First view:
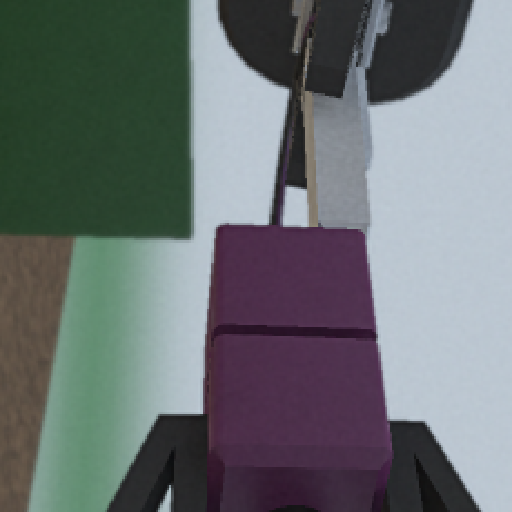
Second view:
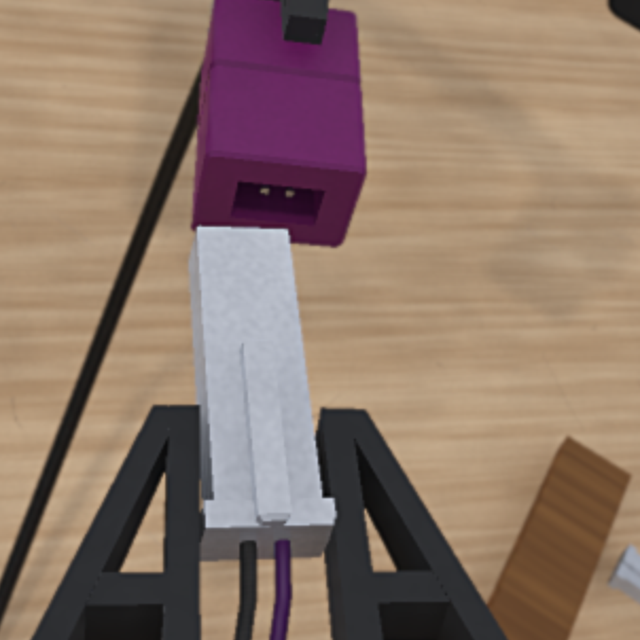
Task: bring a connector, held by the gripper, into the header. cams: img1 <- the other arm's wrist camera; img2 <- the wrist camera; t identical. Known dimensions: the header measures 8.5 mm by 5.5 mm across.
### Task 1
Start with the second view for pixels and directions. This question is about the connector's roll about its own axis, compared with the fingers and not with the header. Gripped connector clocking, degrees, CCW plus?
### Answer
-4.3°
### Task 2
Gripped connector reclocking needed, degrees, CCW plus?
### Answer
+4.3°
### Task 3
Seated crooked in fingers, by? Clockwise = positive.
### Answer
+4.3°
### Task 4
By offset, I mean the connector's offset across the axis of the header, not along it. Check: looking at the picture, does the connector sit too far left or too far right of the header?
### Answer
Too far left
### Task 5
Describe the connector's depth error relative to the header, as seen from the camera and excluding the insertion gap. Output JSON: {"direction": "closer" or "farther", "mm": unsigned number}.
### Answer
{"direction": "closer", "mm": 7.0}
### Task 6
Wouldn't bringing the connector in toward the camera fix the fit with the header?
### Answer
No
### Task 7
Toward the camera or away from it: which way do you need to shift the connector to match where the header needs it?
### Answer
Away
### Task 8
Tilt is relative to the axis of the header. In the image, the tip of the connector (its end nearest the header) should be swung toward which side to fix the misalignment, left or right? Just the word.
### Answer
right
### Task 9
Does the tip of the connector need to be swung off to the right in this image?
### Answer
Yes.
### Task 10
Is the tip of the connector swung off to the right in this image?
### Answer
No.
